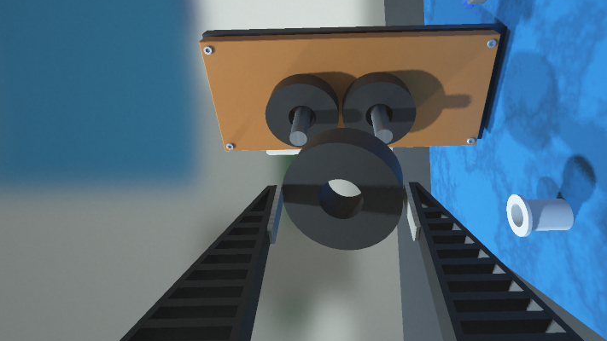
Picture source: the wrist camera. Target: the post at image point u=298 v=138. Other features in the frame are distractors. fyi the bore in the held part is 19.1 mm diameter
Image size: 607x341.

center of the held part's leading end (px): (347, 178)
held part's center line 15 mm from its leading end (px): (341, 195)
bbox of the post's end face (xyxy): [289, 131, 307, 145]
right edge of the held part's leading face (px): (402, 188)
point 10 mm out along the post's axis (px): (296, 147)
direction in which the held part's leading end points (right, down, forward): [0.18, -0.33, 0.93]
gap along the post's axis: 54.0 mm
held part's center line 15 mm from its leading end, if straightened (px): (348, 201)
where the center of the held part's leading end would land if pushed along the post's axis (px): (344, 121)

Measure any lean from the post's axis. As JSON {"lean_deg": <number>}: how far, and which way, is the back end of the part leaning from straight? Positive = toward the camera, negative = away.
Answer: {"lean_deg": 10}

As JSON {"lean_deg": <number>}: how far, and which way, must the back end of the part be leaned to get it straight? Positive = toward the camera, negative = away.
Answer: {"lean_deg": -10}

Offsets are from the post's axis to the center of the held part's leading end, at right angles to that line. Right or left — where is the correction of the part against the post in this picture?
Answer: Left

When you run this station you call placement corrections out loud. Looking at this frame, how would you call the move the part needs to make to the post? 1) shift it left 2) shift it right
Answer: 1

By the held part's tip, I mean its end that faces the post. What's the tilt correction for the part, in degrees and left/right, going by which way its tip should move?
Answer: 12° left

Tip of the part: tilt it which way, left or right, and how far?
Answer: 12° to the left

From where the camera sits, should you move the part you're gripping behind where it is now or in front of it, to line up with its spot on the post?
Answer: Behind

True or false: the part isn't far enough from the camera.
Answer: True
